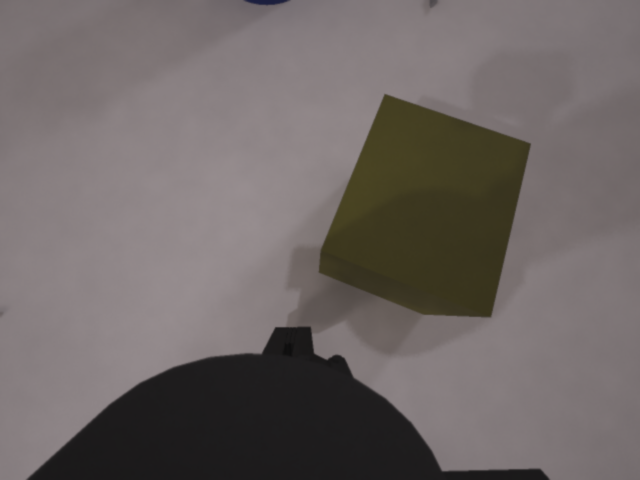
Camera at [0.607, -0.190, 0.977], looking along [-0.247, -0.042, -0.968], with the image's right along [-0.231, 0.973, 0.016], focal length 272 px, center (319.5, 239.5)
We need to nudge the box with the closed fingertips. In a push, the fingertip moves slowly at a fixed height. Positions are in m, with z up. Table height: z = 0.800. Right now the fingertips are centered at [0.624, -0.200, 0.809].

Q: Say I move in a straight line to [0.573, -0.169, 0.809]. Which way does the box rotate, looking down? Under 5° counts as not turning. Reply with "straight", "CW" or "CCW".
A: straight

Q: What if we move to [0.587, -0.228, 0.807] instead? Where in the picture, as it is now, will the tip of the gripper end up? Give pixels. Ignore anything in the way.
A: [265, 262]

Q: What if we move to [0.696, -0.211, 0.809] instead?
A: [235, 471]

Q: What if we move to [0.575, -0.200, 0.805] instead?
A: [313, 255]

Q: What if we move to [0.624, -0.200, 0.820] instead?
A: [291, 337]

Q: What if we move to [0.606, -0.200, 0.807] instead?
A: [300, 305]
